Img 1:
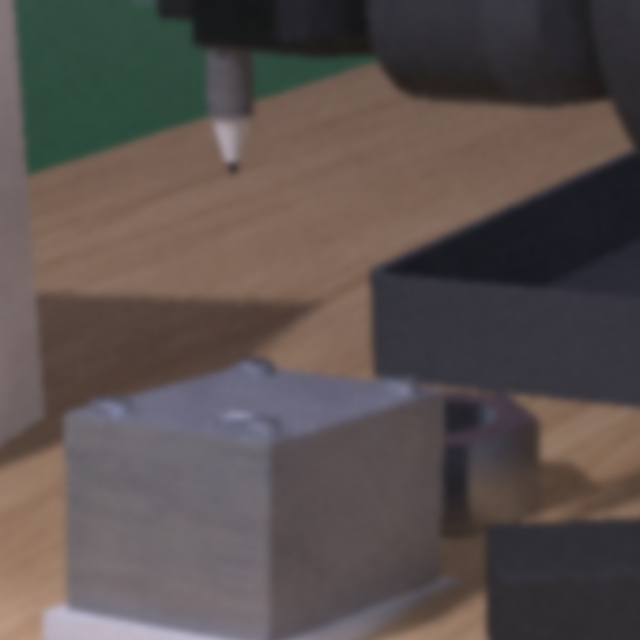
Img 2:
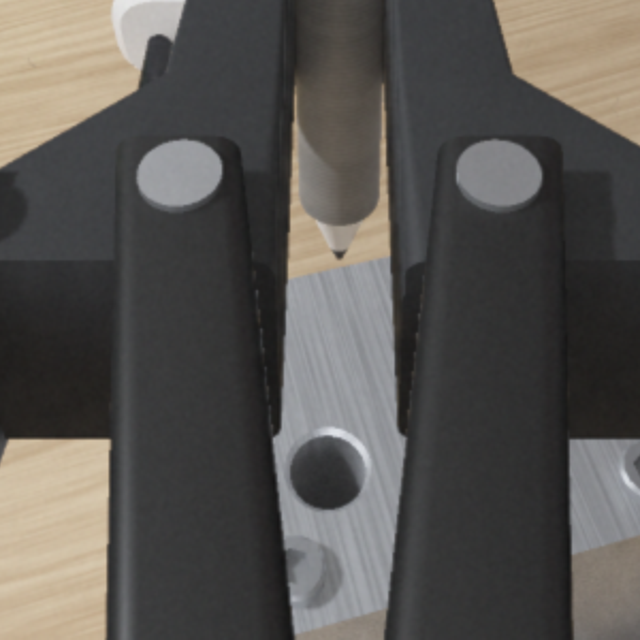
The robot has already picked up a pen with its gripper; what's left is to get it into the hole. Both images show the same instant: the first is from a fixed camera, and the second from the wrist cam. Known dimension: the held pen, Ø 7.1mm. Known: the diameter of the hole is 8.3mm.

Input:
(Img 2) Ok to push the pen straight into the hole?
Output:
Not yet. Shift the pen 0.7 mm closer to the camera. Then slide it straight in.
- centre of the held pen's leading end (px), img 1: (233,175)
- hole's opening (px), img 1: (232,419)
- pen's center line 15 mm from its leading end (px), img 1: (230,74)
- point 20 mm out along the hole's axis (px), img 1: (233,291)
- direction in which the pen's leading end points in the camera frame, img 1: [0.05, 0.94, 0.34]
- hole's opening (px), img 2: (327,469)
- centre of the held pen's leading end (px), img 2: (339,256)
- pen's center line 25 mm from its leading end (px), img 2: (339,59)
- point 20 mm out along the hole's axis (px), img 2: (330,368)
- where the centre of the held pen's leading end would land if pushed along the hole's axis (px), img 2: (332,463)
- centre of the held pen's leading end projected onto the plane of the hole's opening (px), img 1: (232,418)
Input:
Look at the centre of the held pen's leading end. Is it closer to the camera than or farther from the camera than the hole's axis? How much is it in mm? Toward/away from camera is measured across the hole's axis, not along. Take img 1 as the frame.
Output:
farther, 0.9 mm
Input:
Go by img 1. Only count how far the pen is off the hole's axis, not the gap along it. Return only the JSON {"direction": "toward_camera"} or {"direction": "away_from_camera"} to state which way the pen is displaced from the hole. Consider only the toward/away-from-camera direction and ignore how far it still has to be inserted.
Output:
{"direction": "away_from_camera"}
